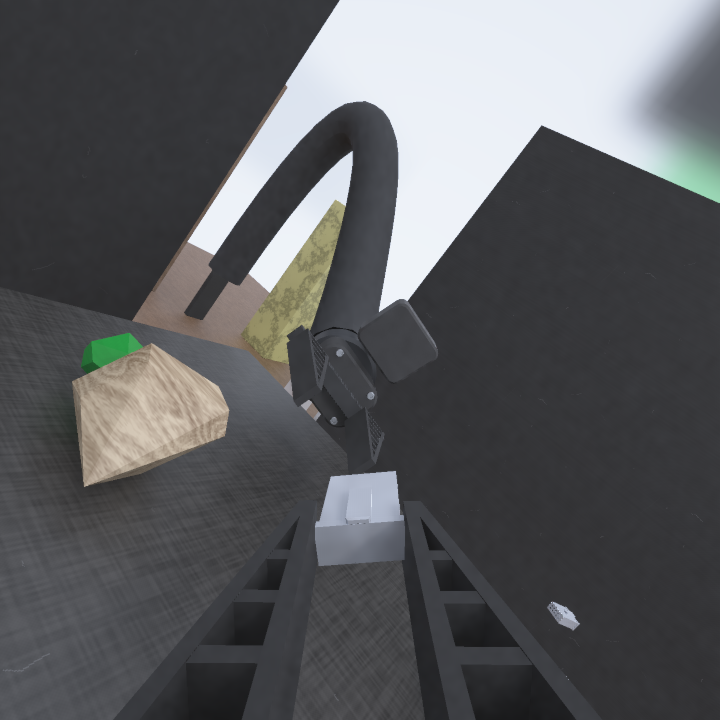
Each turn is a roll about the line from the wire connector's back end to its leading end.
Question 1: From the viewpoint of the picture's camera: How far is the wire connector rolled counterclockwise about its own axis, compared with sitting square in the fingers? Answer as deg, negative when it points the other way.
7
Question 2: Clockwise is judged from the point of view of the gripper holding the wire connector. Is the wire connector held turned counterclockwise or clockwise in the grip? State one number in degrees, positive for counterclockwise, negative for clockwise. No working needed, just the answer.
7
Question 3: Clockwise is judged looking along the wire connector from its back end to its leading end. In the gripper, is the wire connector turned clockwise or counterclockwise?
counterclockwise
